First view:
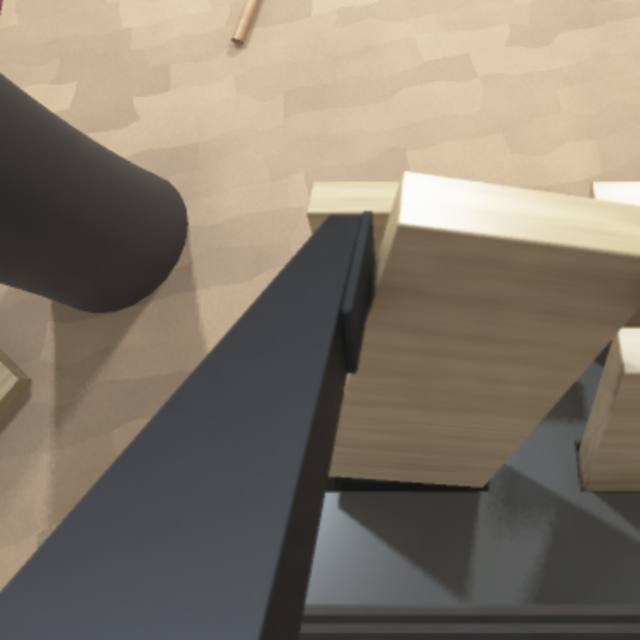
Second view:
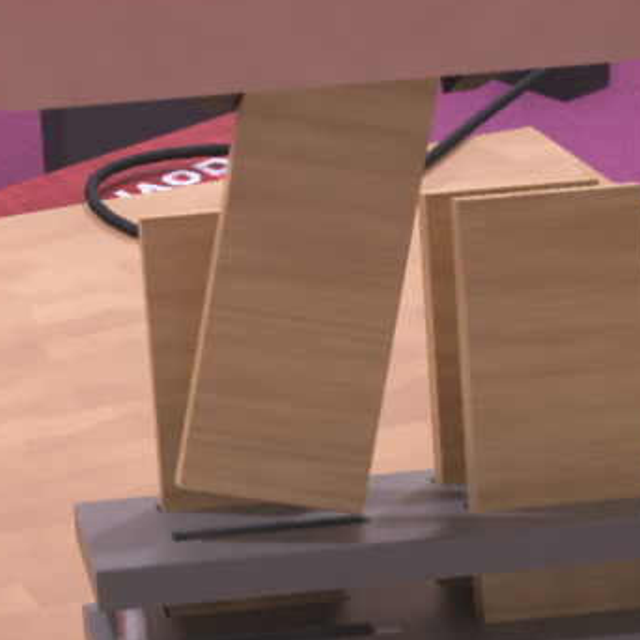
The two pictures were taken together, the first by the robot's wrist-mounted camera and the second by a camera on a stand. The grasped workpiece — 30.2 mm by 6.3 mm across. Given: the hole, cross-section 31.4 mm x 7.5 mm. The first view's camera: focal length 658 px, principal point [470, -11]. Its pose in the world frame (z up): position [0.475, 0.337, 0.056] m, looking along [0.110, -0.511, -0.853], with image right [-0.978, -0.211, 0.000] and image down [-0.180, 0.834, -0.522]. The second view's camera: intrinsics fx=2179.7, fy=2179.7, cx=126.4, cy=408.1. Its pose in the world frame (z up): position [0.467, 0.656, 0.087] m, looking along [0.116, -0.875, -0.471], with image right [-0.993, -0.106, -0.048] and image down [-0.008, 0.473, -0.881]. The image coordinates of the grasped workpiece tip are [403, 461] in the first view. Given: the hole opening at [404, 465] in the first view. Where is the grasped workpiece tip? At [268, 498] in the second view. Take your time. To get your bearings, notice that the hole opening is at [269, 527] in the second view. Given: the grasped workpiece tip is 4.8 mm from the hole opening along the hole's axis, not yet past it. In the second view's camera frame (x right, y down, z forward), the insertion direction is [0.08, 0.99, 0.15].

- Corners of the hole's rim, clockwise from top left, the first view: [325, 442], [487, 442], [487, 490], [318, 490]
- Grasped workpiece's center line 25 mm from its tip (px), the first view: [430, 413]
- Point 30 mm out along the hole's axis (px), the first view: [393, 405]
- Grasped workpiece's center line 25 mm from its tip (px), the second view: [294, 347]
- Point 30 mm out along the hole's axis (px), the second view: [256, 345]
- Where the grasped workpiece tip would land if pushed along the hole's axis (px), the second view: [270, 527]
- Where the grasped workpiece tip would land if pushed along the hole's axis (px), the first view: [404, 469]
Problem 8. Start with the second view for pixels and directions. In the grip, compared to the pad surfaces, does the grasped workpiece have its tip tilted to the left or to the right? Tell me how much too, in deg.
14° left
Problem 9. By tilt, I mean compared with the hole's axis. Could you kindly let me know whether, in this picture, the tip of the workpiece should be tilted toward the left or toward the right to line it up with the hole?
The tip should be tilted toward the right.
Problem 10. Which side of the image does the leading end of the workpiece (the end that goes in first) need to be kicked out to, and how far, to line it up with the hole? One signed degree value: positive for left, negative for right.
-14°
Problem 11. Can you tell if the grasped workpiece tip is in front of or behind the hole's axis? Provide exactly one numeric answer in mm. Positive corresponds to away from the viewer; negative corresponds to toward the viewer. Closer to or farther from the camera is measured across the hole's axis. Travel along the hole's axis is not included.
-0.5
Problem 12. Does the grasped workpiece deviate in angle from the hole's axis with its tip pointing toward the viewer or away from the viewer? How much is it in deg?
1° toward
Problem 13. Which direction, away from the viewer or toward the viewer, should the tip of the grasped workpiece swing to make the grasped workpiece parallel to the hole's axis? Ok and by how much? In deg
1° away
